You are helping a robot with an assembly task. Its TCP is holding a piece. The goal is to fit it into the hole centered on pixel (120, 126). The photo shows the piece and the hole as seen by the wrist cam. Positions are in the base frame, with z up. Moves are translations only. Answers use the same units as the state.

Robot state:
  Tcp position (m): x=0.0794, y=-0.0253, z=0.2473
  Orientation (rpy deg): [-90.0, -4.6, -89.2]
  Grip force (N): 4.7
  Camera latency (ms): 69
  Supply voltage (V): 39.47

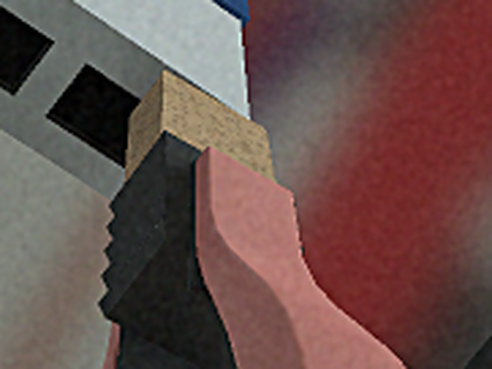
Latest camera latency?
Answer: 69 ms
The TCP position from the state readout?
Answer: x=0.0794, y=-0.0253, z=0.2473
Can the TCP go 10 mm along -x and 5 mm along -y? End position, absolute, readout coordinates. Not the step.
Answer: x=0.0694, y=-0.0303, z=0.2473
